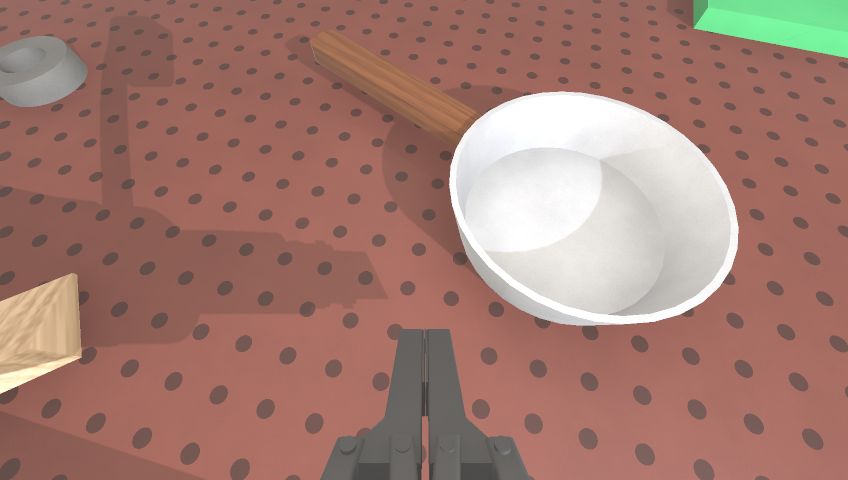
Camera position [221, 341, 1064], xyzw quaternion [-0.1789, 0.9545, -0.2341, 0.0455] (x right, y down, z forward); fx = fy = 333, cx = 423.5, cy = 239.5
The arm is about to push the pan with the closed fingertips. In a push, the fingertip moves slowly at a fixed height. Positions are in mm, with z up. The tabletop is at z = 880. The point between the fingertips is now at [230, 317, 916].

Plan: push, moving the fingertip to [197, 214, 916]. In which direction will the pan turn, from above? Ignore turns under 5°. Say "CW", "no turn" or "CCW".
no turn
